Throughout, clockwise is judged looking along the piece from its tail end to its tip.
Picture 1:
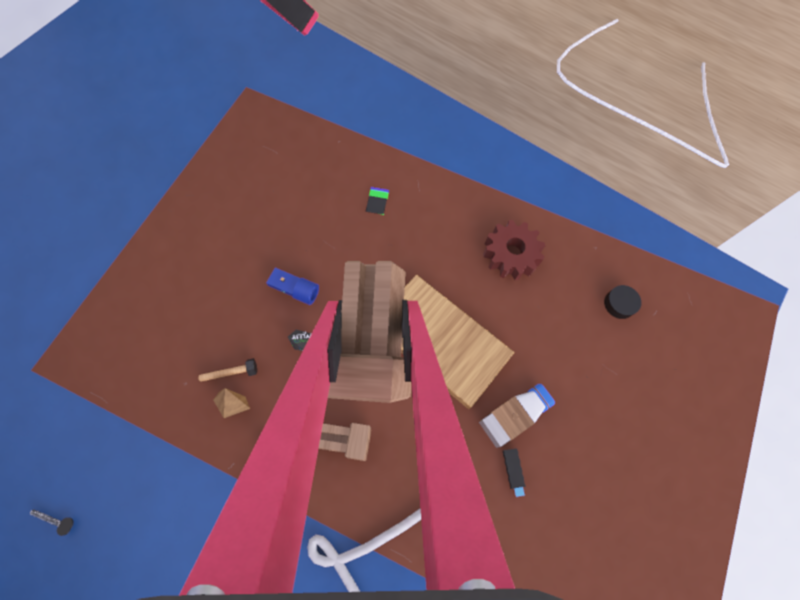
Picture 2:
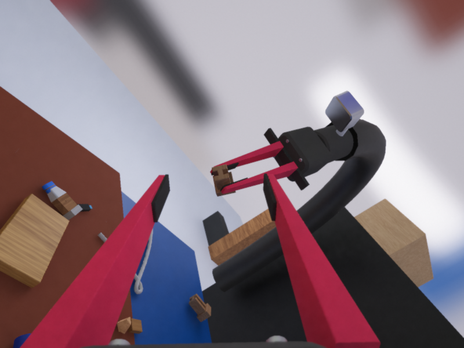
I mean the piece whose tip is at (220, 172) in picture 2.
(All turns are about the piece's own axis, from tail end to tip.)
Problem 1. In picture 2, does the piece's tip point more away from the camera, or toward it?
toward

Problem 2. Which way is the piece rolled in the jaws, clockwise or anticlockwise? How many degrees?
anticlockwise, 18°

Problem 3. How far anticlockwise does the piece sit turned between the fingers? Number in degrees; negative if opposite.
18
